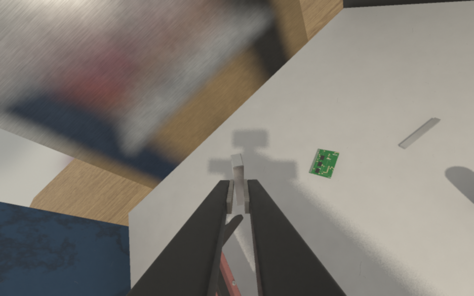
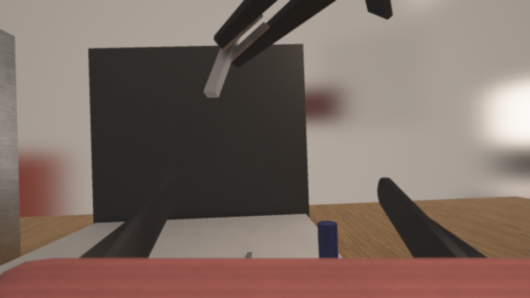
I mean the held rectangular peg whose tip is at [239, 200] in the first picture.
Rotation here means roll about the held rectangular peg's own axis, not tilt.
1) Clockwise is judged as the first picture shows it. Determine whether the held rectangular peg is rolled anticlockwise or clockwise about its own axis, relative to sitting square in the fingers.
Anticlockwise

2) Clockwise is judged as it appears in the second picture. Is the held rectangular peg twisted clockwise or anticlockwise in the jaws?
Clockwise

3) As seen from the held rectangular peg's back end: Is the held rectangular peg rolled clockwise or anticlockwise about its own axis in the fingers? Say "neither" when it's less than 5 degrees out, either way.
Anticlockwise
